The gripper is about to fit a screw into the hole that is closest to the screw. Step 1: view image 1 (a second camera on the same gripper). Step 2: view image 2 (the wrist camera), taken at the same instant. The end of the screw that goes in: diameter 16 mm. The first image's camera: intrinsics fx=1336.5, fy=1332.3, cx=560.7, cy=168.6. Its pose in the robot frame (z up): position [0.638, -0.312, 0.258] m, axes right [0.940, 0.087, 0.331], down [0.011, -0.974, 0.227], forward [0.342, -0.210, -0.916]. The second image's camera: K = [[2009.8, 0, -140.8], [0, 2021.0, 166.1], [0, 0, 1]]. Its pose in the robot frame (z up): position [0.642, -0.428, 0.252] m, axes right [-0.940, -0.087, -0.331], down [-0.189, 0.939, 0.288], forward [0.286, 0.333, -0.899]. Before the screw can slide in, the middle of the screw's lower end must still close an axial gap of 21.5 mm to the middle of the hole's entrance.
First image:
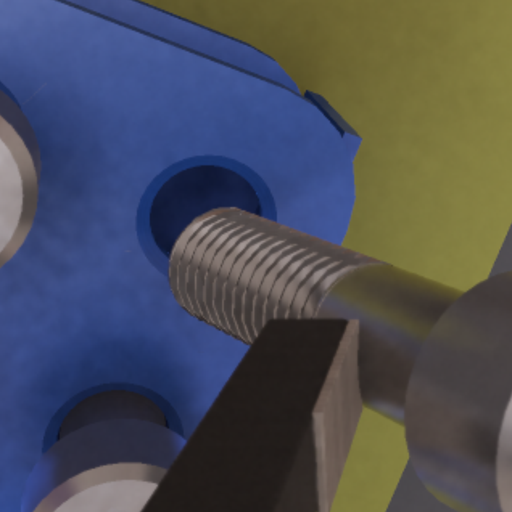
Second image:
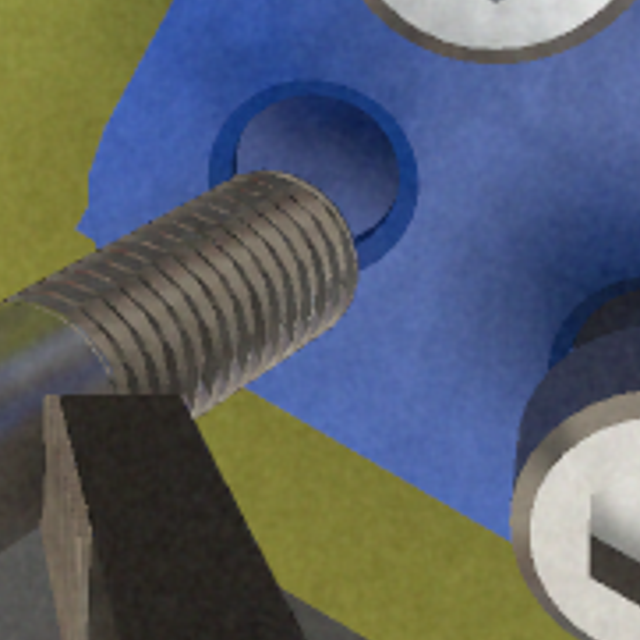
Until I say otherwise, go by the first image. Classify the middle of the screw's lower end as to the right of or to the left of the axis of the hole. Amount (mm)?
0 mm

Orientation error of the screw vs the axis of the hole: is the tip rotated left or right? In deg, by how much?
Left, 21 degrees
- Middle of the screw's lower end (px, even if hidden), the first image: (220, 264)
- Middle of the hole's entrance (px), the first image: (207, 221)
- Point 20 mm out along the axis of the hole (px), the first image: (220, 260)
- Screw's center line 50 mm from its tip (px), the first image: (436, 359)
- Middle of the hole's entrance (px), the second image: (311, 181)
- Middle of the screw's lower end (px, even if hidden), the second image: (281, 252)
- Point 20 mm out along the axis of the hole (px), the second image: (282, 247)
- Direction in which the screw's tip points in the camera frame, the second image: [0.65, -0.27, 0.72]
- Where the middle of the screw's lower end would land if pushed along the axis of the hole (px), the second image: (312, 180)
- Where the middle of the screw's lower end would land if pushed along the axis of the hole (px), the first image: (206, 222)

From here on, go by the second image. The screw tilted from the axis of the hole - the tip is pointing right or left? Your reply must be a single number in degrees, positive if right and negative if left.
19

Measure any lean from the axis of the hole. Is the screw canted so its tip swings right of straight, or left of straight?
Right
